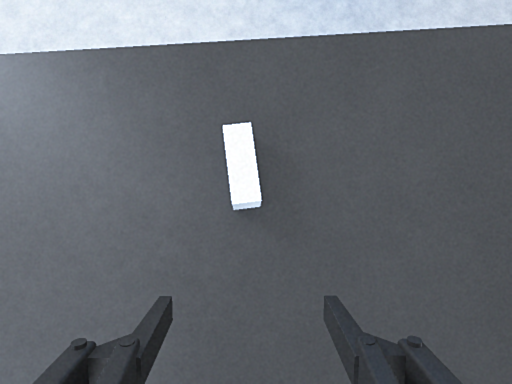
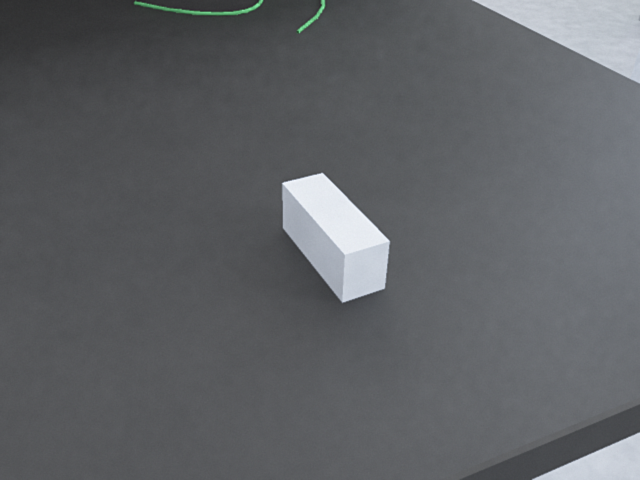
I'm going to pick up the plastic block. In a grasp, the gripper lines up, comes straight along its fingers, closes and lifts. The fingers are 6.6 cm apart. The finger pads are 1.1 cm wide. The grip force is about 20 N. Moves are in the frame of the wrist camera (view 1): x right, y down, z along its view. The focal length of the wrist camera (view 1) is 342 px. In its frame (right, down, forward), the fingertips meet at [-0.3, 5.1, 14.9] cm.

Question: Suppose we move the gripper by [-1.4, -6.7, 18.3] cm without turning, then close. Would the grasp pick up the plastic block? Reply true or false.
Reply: true

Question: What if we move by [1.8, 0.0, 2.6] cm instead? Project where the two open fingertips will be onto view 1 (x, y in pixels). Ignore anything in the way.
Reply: [220, 291] and [349, 291]

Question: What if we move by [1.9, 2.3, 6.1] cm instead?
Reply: [227, 313] and [334, 312]

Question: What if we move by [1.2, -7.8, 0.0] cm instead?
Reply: [199, 128] and [350, 129]

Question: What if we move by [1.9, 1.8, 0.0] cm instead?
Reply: [217, 350] and [368, 349]
